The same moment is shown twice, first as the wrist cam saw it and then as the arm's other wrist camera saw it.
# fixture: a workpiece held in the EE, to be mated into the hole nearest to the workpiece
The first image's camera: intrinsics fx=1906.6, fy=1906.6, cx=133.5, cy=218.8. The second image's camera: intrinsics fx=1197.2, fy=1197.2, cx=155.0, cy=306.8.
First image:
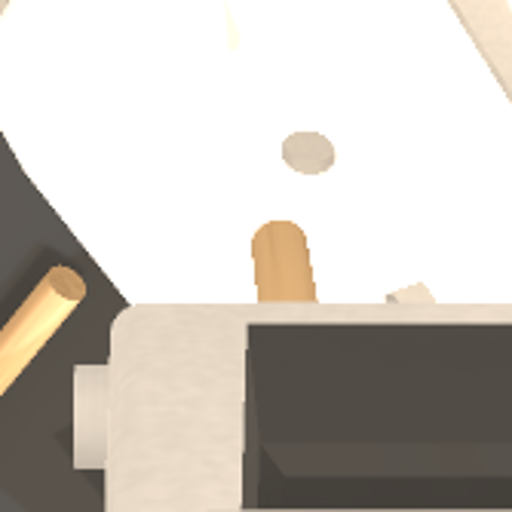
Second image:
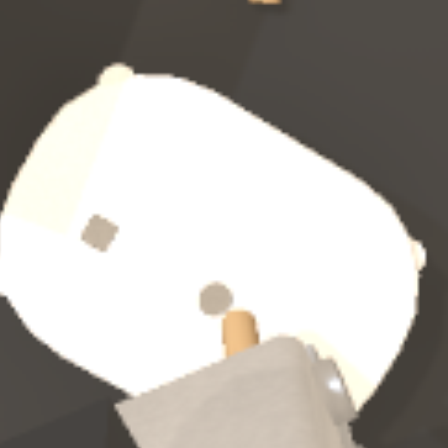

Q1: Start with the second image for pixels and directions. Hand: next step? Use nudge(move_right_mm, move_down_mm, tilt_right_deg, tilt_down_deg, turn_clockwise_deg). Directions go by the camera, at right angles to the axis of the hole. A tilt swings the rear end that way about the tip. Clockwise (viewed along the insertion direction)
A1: nudge(-1.0, -0.8, 4, -16, 0)
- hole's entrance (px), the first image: (307, 153)
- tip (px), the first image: (279, 244)
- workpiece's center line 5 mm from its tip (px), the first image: (283, 275)
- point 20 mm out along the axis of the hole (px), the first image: (274, 312)
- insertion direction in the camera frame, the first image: [0.19, -0.61, 0.77]
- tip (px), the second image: (238, 324)
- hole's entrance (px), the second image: (216, 300)
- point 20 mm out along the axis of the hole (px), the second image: (238, 328)
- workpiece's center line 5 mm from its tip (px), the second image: (241, 343)
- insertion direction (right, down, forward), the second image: [-0.08, -0.17, 0.98]
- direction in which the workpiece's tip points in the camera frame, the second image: [0.00, -0.44, 0.90]
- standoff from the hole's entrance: 13.5 mm
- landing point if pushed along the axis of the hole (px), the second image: (224, 305)
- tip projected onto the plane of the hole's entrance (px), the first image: (301, 141)

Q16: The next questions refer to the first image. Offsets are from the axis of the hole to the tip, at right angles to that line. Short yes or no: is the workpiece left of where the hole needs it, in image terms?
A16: Yes

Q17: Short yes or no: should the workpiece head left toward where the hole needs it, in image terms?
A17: No
